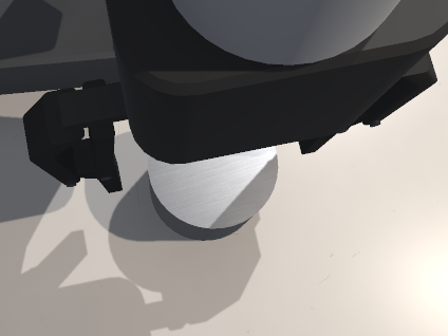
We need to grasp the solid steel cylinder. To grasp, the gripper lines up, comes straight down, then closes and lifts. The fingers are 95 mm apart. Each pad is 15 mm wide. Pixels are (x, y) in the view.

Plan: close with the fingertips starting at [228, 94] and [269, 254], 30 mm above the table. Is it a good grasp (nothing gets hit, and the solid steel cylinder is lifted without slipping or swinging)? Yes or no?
No
